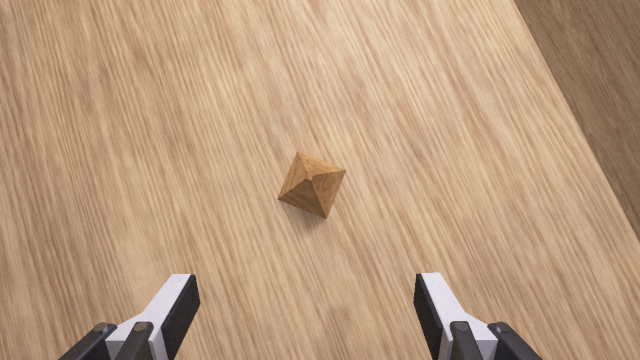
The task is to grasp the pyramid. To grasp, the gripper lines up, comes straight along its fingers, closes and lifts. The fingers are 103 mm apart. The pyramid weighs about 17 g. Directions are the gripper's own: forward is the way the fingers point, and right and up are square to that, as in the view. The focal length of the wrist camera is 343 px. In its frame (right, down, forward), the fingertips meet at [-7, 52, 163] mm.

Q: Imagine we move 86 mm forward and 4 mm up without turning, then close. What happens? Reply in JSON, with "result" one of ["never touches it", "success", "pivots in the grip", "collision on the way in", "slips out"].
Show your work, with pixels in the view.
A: Open fingertips: [238, 203] and [384, 202]
Their height above the table: 38 mm
Way in: clear.
Between the pads: nothing. They close 10 mm short of it.
Answer: {"result": "never touches it"}
